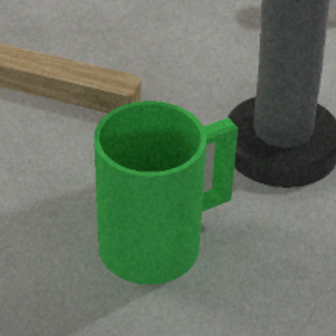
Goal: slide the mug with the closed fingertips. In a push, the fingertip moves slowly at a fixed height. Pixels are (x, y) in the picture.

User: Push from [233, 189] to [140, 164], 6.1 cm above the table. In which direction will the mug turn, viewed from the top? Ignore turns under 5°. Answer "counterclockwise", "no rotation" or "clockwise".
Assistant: counterclockwise

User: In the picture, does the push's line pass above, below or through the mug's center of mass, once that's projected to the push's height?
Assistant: Above it
